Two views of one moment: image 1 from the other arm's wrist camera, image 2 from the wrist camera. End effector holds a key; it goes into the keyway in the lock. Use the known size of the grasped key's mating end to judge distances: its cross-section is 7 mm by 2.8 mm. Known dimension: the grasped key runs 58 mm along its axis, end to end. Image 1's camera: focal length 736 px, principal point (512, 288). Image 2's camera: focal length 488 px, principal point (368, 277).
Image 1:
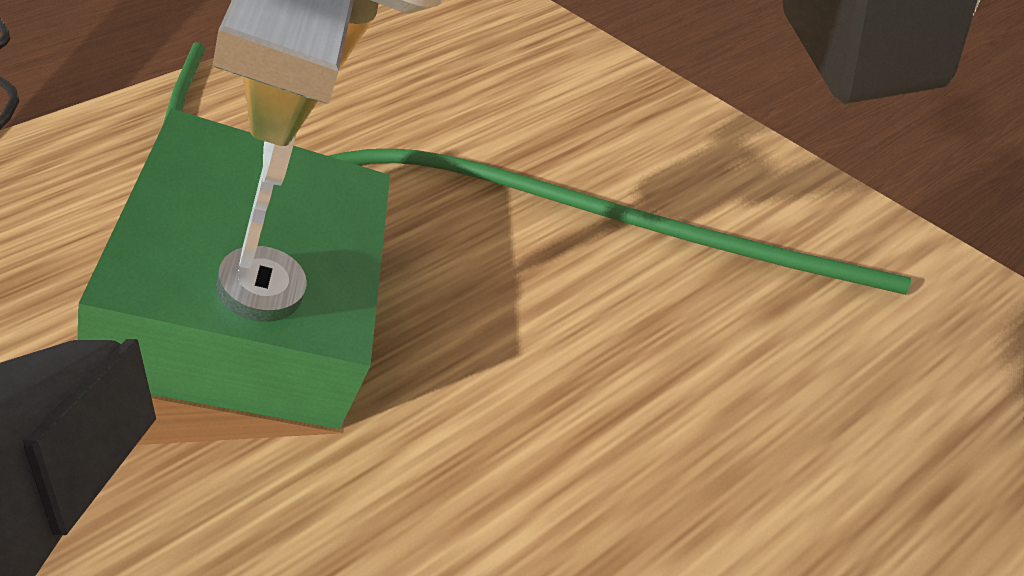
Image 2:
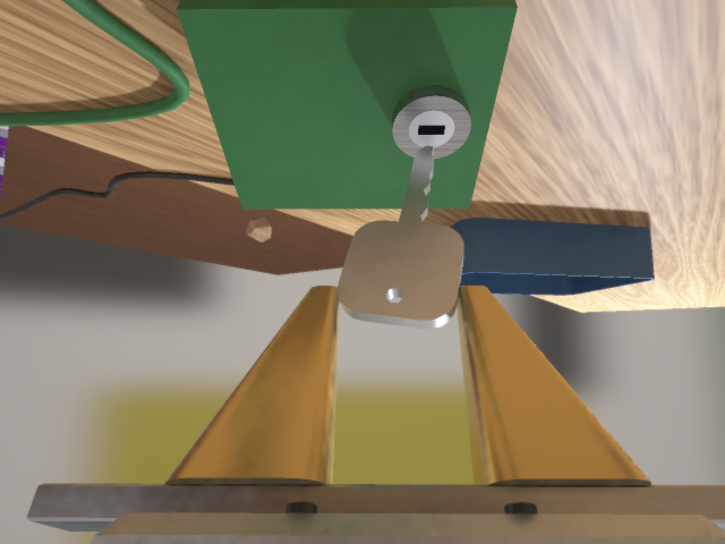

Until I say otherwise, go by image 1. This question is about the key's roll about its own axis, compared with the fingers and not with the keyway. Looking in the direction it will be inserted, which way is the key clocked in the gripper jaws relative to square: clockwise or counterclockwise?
Counterclockwise

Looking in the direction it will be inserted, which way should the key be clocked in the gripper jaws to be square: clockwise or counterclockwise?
Clockwise

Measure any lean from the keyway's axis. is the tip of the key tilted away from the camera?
no

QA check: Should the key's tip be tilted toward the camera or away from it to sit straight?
The tip should be tilted 12° away from the camera.

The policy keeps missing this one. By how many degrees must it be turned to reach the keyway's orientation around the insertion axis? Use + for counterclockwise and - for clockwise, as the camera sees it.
-7°

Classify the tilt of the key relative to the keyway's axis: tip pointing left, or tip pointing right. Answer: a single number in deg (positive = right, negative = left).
0
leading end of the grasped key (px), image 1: (245, 265)
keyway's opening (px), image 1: (263, 276)
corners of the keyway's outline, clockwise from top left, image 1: (259, 265), (272, 268), (267, 289), (254, 285)
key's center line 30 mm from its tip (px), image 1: (271, 165)
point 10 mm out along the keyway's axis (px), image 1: (270, 251)
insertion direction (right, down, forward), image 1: [-0.40, 0.64, 0.66]
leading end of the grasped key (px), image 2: (429, 149)
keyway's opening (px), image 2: (431, 129)
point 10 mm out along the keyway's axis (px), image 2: (433, 153)
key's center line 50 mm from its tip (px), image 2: (397, 292)
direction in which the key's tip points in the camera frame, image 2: [0.22, -0.81, 0.55]
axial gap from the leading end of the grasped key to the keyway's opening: 2.4 mm
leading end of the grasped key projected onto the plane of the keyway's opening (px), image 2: (429, 144)
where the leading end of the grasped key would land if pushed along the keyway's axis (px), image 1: (243, 271)

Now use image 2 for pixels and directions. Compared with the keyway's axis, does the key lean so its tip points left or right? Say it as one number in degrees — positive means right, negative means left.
12
